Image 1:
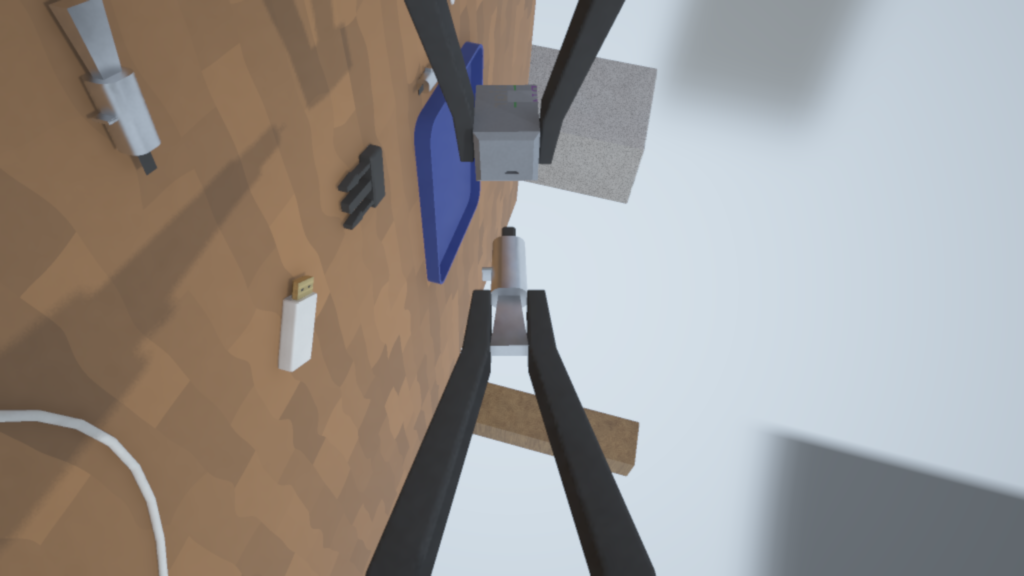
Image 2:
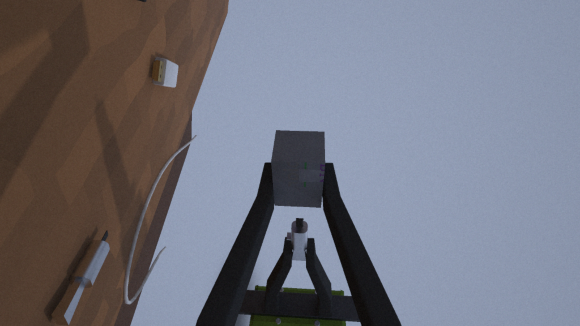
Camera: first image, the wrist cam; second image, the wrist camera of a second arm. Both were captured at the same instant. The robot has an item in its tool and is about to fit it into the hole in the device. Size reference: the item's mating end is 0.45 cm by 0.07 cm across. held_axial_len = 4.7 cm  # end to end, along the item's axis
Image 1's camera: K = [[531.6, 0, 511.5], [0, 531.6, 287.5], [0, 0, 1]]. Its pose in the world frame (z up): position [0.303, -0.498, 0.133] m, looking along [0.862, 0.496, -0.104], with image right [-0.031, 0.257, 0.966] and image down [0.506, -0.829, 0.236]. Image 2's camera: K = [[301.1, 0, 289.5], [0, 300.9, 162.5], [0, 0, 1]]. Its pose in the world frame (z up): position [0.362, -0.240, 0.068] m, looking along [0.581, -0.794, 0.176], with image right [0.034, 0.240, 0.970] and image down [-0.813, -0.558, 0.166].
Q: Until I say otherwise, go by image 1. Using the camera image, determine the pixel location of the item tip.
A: (508, 227)
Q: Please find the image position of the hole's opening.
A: (511, 172)
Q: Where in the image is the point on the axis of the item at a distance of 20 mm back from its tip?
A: (508, 274)
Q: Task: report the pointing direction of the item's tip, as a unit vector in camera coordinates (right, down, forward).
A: [-0.01, -0.77, 0.64]
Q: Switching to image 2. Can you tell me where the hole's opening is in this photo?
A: (302, 185)
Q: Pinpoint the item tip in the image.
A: (299, 218)
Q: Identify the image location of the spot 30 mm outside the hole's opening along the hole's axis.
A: (301, 218)
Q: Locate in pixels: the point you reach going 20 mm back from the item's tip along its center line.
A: (299, 236)
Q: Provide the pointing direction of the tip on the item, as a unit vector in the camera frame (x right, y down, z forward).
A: [-0.01, -0.71, -0.70]
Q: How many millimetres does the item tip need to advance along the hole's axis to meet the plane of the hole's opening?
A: 28.9 mm
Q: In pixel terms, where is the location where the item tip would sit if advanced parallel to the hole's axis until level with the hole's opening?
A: (300, 186)
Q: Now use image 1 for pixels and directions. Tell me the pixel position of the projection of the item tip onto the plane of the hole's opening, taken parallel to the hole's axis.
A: (508, 170)
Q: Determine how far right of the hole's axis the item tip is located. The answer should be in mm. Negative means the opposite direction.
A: -1.1
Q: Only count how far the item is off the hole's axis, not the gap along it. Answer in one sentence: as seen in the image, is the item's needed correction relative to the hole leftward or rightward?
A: Its needed correction is rightward.
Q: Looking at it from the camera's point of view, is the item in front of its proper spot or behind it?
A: front
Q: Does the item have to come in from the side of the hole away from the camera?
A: No
